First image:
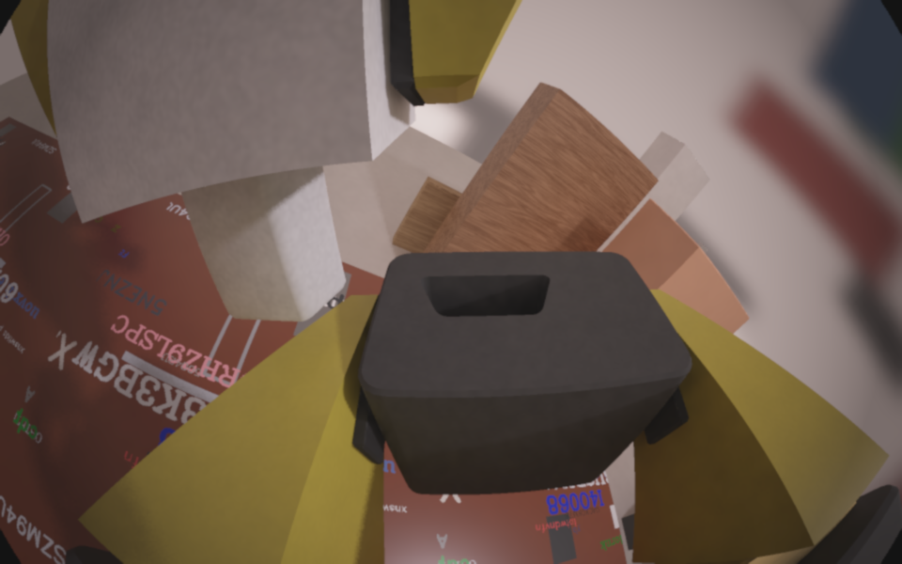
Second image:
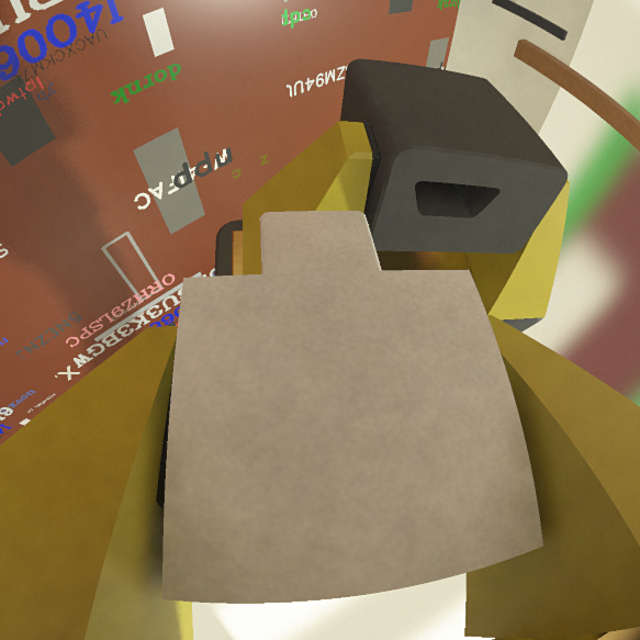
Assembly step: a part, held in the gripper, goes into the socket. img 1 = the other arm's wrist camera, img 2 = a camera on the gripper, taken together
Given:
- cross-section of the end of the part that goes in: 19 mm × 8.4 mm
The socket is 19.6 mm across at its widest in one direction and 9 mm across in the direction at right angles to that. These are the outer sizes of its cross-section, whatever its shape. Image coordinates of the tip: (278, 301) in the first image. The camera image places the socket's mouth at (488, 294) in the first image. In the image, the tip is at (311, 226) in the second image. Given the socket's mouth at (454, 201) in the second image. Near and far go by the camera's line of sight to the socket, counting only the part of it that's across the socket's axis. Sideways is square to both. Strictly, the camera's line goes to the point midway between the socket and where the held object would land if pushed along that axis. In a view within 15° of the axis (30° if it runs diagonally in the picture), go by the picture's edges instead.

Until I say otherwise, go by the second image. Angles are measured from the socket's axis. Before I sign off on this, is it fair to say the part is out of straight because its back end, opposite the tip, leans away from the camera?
No
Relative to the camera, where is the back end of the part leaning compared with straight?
Toward the camera
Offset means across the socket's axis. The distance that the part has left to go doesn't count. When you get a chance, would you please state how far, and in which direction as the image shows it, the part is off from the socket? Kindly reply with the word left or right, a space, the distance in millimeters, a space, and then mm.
left 28.1 mm
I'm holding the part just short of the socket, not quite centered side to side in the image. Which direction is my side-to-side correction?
Rightward.
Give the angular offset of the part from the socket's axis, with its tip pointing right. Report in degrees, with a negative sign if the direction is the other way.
-1
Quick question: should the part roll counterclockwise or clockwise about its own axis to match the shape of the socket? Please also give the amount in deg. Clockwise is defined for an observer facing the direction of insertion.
0 deg
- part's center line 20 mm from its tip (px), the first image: (234, 158)
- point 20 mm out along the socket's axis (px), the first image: (493, 150)
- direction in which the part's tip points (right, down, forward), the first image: [0.02, 0.82, 0.57]
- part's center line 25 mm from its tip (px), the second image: (329, 348)
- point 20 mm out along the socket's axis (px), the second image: (490, 284)
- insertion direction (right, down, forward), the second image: [-0.02, -0.86, 0.51]
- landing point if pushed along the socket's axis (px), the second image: (309, 215)
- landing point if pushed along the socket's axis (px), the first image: (285, 317)
